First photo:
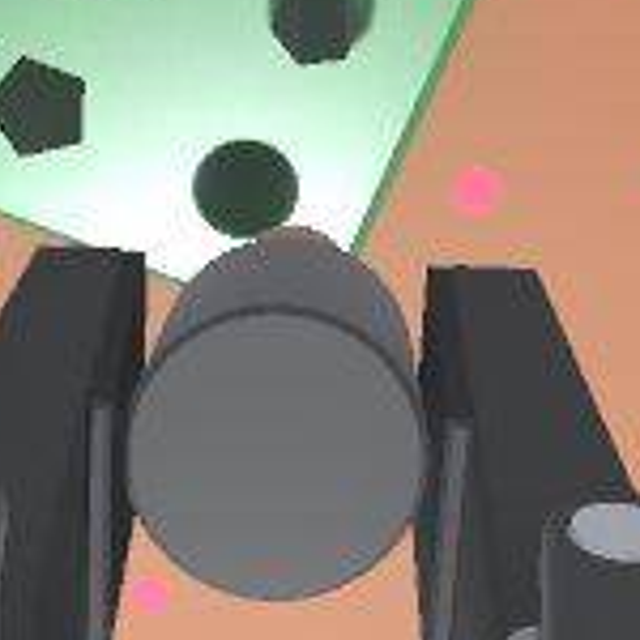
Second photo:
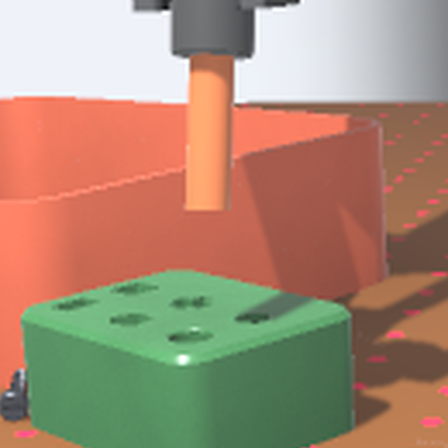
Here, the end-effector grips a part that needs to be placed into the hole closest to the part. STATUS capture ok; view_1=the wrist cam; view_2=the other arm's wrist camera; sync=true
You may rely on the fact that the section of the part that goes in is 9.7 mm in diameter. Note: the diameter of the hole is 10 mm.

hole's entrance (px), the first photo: (245, 189)
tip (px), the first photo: (295, 280)
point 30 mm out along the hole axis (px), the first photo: (232, 306)
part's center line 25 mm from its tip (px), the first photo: (288, 337)
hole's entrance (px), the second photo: (190, 336)
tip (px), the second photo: (207, 210)
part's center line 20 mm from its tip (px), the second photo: (210, 116)
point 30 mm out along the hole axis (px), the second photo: (181, 201)
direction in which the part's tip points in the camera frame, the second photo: [-0.03, 0.99, 0.15]
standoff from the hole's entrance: 28.0 mm
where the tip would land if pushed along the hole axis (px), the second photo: (215, 335)
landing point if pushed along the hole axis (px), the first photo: (299, 173)
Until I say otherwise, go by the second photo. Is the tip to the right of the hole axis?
yes
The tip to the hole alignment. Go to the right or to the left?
left
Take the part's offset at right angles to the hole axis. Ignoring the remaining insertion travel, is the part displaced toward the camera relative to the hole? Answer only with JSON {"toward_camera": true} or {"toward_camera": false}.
{"toward_camera": true}
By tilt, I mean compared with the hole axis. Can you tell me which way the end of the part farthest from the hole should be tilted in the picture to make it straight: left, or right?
Left
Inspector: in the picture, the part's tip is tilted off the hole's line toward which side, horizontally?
Left
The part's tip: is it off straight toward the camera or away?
Toward, by 11°.
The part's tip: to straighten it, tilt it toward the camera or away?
Away, by 11°.
